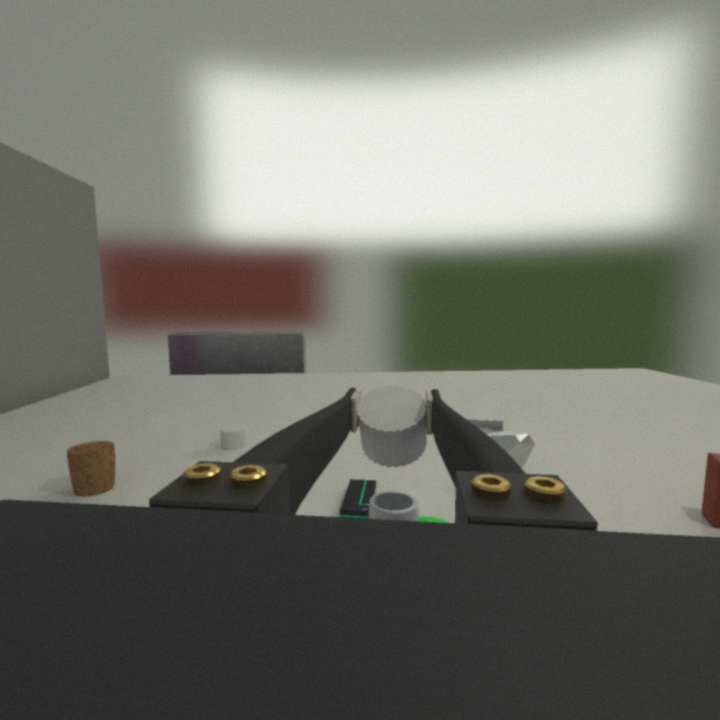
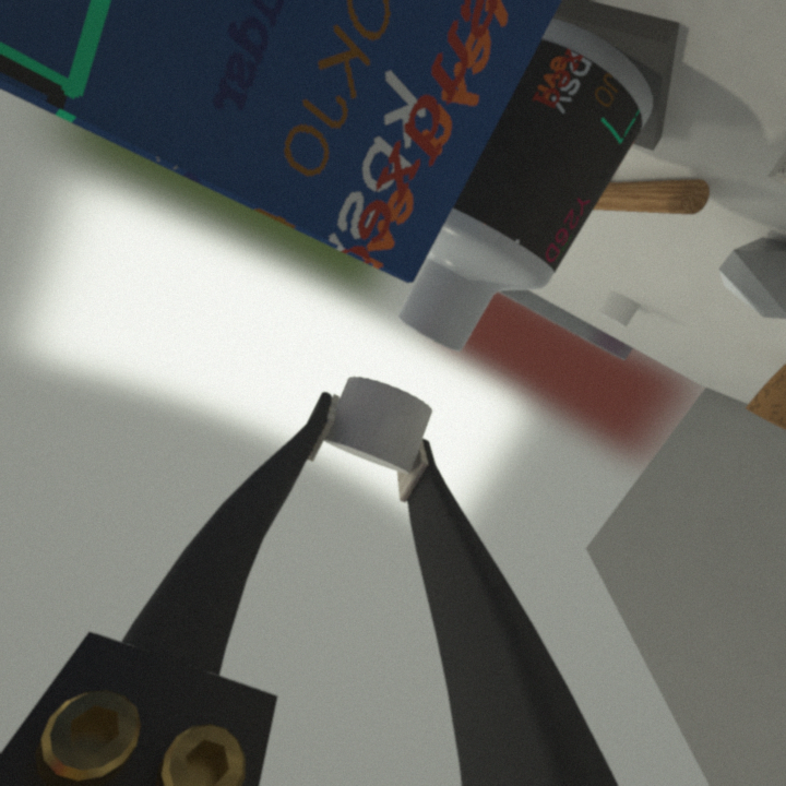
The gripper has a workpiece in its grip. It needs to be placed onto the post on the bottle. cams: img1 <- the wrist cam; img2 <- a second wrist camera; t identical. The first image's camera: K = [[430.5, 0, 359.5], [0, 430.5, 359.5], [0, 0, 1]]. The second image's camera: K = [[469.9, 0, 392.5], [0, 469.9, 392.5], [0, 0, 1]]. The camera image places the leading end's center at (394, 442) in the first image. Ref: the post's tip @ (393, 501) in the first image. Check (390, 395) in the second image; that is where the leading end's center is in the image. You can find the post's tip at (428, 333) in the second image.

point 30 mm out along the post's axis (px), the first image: (393, 430)
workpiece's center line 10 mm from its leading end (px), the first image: (392, 424)
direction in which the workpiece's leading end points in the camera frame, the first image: [0.10, 0.81, 0.57]
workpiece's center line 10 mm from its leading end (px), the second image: (377, 426)
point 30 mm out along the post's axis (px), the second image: (378, 425)
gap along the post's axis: 22.6 mm
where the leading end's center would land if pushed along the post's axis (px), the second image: (426, 329)
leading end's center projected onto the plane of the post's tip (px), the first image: (393, 493)

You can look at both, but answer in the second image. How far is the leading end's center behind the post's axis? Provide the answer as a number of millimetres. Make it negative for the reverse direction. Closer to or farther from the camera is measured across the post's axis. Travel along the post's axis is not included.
7.3

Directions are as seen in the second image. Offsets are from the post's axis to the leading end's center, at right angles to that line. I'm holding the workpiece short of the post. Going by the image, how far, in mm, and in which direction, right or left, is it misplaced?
1.2 mm, left

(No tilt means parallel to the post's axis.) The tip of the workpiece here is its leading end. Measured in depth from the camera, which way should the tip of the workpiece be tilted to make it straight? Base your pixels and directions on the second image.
Toward the camera

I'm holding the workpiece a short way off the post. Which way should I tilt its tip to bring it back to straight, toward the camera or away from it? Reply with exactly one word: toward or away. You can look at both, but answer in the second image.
toward

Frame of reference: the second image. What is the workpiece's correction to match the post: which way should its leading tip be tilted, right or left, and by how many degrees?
Right, 7.3 degrees

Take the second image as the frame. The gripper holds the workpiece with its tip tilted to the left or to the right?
The tip is tilted to the left.
